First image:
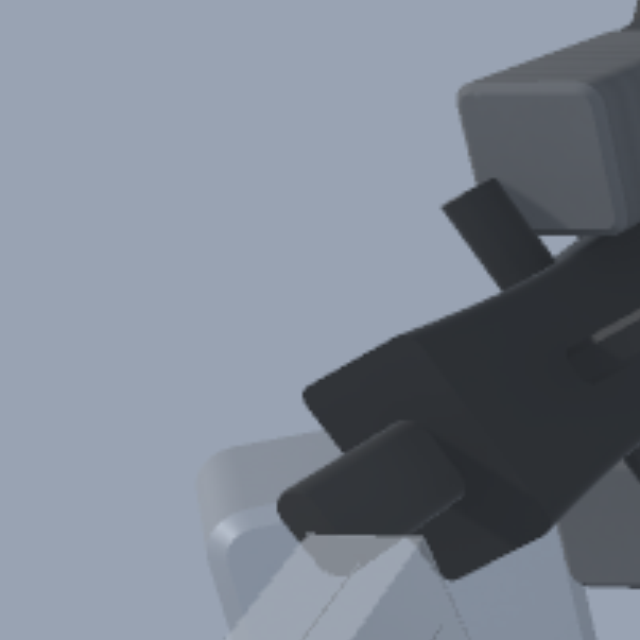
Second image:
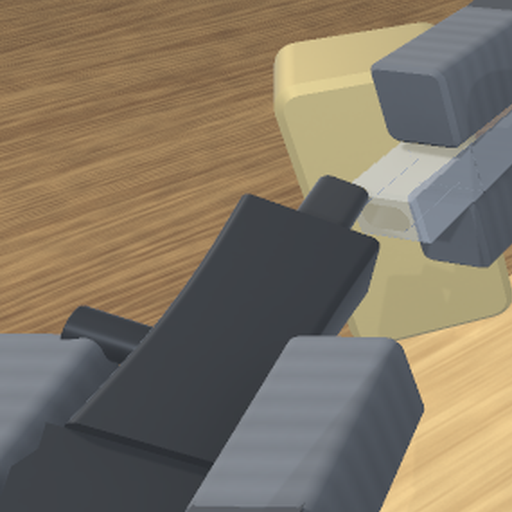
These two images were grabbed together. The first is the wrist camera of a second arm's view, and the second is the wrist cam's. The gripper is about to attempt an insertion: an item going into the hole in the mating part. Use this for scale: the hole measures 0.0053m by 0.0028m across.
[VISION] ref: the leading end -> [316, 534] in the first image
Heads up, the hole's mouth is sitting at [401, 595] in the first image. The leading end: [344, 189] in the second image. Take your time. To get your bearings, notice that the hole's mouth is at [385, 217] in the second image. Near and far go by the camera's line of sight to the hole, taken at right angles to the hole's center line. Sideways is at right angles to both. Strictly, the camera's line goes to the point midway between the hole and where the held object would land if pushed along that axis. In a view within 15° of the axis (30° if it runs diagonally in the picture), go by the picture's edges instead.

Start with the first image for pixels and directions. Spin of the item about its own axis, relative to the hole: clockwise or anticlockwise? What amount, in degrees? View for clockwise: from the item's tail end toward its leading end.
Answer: 29 deg clockwise

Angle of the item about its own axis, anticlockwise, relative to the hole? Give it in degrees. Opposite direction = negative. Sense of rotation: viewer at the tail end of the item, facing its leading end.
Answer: -29

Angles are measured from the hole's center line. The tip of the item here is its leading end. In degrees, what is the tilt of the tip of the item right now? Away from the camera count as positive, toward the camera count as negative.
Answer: -9°

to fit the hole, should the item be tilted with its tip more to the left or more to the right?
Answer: right

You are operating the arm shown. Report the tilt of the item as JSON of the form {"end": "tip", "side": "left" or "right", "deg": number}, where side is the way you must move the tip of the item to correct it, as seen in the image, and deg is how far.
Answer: {"end": "tip", "side": "right", "deg": 13}

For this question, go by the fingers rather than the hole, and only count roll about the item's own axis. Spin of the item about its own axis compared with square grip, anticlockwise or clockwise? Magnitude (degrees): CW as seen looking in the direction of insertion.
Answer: 26 deg clockwise

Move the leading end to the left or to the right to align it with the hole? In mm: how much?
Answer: 4.3 mm right
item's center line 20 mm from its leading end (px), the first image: [547, 382]
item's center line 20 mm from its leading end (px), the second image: [248, 334]
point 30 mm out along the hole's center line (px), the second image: [140, 435]
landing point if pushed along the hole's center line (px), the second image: [352, 182]
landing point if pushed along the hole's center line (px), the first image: [303, 551]

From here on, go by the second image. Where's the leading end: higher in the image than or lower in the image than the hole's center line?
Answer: higher

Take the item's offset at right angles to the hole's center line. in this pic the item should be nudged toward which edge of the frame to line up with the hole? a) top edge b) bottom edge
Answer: b
